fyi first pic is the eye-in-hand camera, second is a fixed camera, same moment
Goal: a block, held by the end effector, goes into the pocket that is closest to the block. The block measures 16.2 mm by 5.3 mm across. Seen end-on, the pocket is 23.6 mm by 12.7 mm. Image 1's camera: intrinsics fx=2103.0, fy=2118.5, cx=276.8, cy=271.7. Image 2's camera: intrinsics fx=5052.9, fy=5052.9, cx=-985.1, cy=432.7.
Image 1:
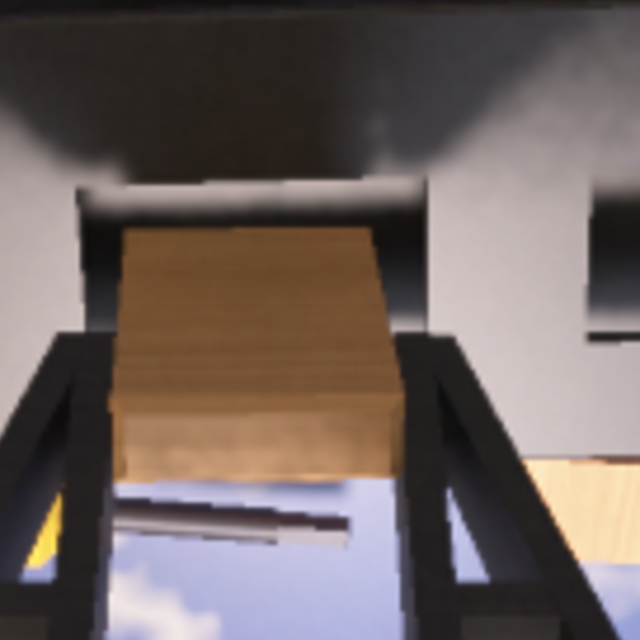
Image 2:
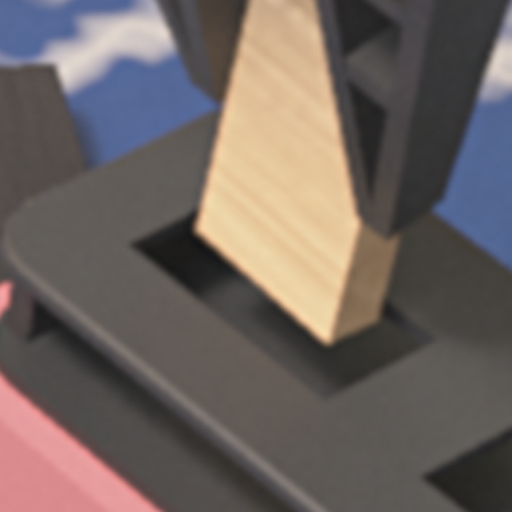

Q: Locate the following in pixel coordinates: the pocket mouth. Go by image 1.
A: [254, 269]
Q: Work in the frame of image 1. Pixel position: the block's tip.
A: [247, 261]
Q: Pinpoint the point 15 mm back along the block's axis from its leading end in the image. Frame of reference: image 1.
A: [252, 352]
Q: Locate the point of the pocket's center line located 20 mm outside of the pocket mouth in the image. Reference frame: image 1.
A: [254, 408]
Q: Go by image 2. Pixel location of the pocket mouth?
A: [280, 291]
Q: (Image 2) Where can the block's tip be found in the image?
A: [284, 281]
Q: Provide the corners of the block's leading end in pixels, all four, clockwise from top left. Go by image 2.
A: [208, 238], [243, 223], [361, 325], [326, 340]
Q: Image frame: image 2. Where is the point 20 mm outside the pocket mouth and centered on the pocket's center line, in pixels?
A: [314, 108]
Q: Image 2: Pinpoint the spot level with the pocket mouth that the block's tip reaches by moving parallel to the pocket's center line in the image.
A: [283, 285]
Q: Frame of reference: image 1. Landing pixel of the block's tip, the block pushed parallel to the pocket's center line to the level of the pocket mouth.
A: [247, 259]
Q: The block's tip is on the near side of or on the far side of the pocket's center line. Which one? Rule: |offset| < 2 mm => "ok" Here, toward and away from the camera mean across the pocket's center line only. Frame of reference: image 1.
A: ok
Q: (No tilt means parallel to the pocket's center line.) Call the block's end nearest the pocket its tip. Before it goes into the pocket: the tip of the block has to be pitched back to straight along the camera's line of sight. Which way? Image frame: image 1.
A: Toward the lens
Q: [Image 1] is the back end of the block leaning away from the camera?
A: no
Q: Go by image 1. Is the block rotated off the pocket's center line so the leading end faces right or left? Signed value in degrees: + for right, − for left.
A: -2
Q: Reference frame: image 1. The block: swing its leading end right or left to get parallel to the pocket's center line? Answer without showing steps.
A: Right
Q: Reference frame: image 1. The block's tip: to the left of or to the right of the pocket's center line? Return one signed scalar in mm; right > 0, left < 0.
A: -0.5
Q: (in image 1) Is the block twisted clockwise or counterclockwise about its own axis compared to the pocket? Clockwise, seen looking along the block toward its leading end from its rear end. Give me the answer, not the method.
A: Clockwise
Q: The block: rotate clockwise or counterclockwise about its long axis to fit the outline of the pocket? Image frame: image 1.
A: Counterclockwise
